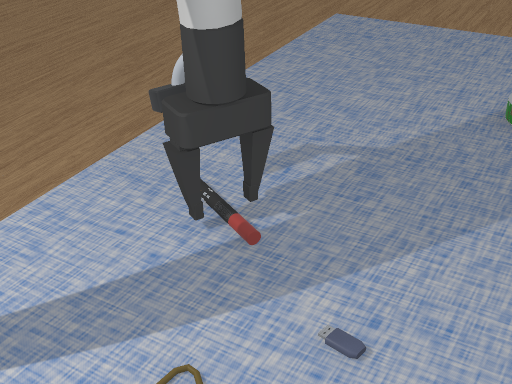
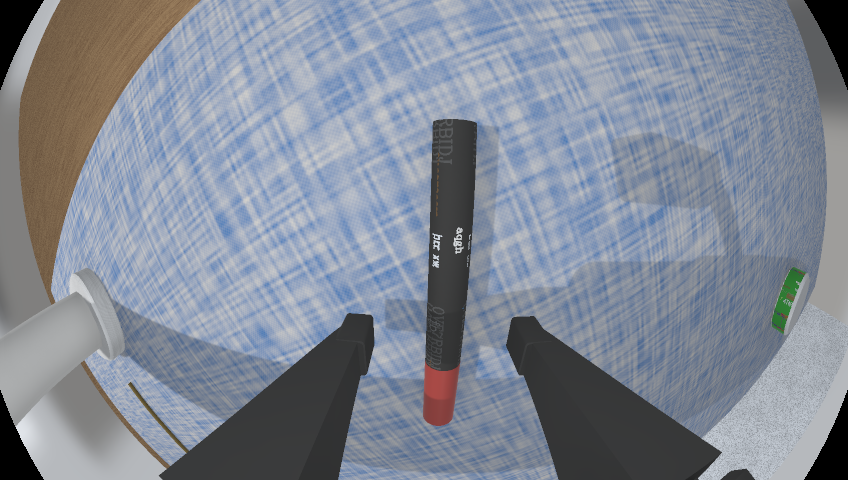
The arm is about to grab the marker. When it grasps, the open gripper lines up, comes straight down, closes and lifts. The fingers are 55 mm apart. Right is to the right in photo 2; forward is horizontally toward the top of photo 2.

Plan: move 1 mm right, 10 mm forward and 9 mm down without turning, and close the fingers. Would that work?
Yes

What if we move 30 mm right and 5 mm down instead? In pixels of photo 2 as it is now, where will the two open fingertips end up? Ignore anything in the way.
(446, 324) and (564, 320)

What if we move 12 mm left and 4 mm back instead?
(345, 337) and (478, 342)

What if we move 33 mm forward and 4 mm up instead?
(366, 255) and (521, 260)

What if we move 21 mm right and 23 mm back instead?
(427, 373) and (543, 368)

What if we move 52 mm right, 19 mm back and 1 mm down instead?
(496, 362) and (597, 351)
